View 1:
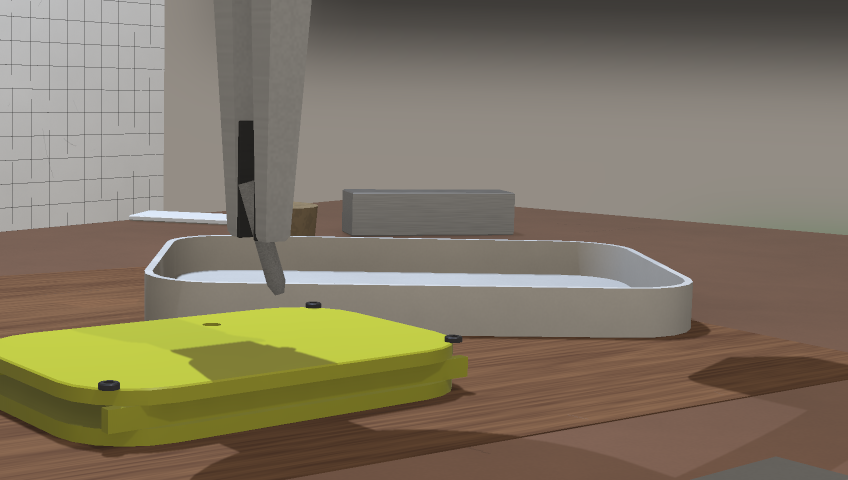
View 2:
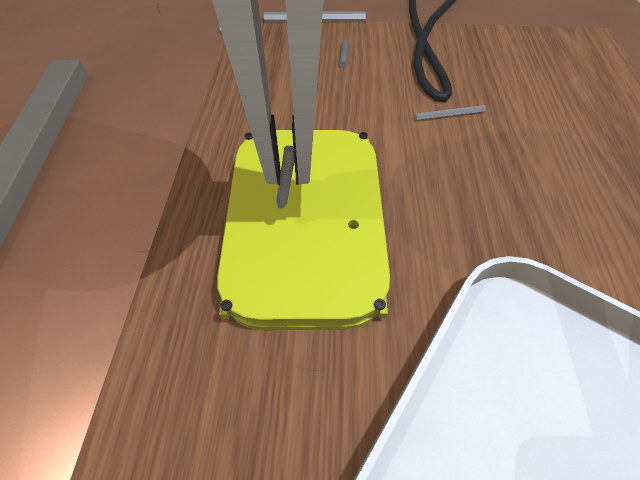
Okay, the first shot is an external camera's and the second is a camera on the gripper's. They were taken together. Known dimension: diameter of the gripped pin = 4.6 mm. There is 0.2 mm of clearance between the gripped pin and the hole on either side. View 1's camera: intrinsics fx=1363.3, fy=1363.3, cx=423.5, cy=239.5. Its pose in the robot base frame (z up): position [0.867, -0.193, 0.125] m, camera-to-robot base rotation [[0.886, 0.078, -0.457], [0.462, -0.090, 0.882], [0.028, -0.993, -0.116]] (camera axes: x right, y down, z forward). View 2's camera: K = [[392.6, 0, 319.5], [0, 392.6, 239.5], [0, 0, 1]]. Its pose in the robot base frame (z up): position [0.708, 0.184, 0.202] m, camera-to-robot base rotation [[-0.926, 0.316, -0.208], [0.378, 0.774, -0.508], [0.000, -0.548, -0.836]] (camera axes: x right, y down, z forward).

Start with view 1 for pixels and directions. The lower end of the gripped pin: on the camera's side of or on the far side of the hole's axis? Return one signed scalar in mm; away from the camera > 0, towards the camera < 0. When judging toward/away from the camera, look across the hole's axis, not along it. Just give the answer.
-26.5

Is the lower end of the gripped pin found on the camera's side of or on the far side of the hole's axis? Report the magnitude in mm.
26.5 mm to the camera's side

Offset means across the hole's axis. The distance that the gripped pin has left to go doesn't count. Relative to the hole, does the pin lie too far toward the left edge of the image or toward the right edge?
It lies too far toward the right edge.

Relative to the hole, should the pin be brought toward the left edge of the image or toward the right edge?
It should be brought toward the left edge.
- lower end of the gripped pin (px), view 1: x=279, y=293
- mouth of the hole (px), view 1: x=211, y=324
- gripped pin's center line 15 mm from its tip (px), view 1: x=262, y=234
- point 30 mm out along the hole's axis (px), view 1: x=212, y=211
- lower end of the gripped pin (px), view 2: x=280, y=206
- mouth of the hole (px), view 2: x=353, y=224
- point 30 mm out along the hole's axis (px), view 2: x=358, y=179
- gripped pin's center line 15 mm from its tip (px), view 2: x=285, y=177
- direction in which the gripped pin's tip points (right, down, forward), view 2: [-0.19, 0.71, 0.68]
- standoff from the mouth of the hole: 12.5 mm
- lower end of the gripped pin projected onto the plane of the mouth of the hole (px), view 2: x=283, y=224
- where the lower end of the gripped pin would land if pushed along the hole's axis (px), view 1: x=278, y=344
